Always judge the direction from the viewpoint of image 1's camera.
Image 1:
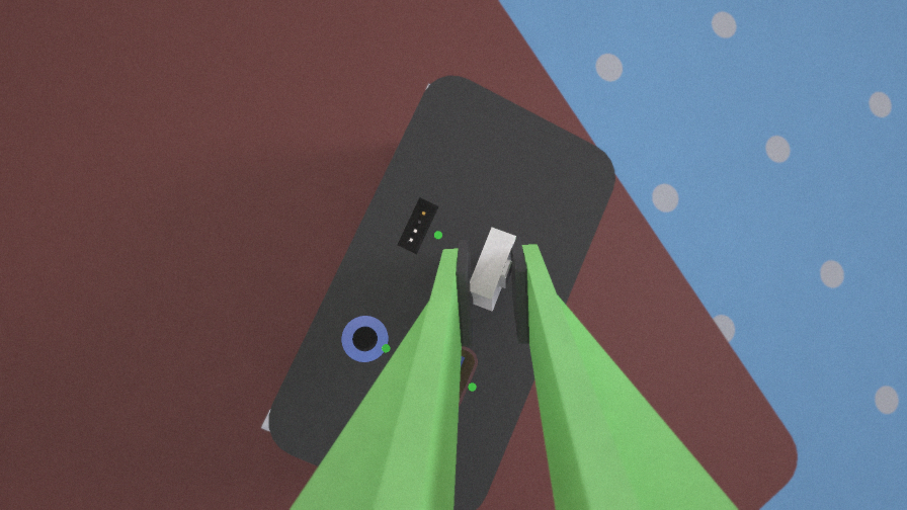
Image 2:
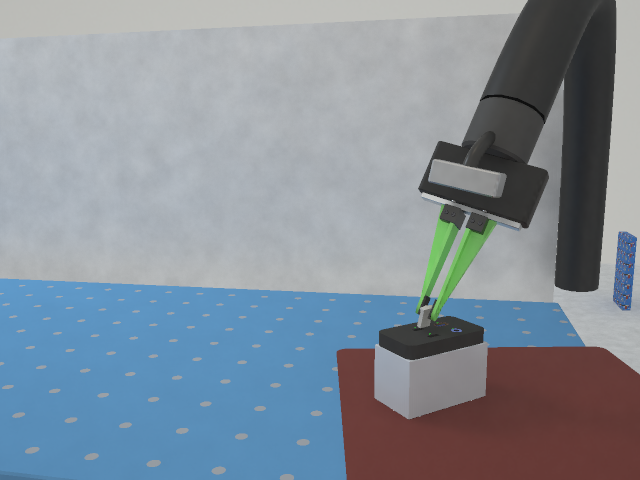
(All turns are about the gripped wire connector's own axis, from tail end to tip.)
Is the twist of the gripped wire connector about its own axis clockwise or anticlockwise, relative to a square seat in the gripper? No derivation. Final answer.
Clockwise
